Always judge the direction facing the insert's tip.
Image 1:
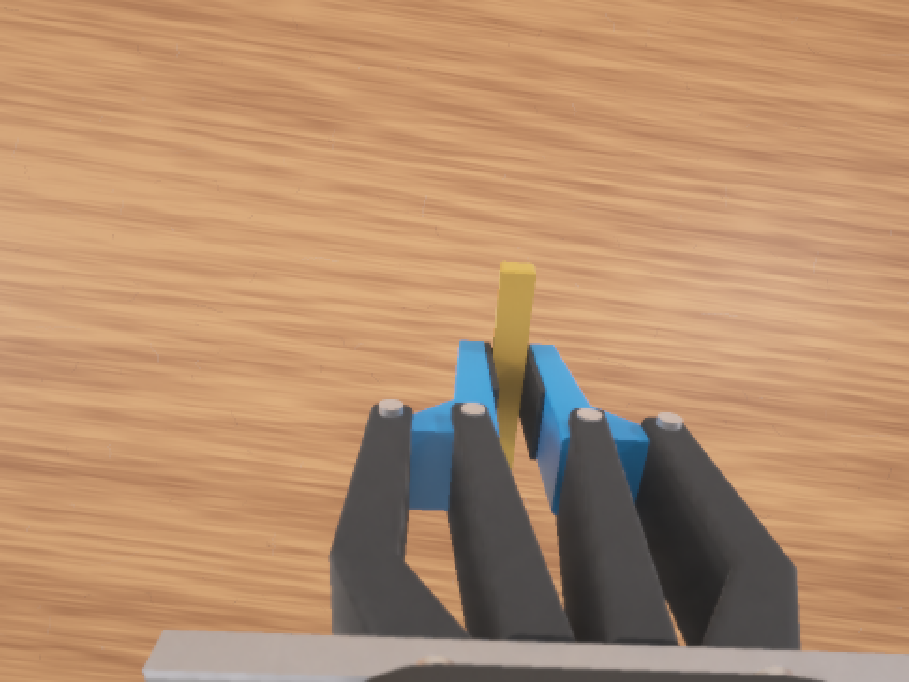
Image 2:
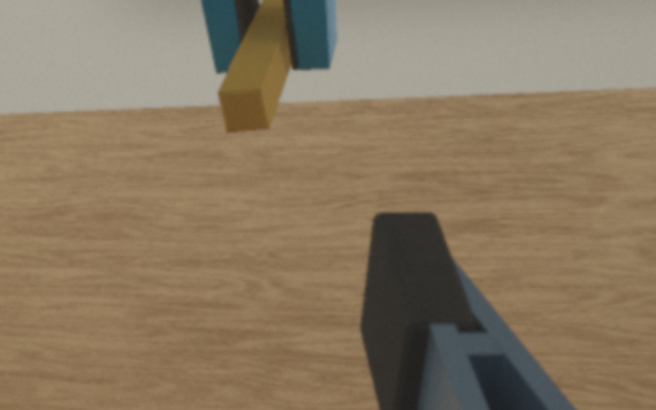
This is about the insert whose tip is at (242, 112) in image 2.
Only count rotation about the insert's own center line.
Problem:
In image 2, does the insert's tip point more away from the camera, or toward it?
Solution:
Toward
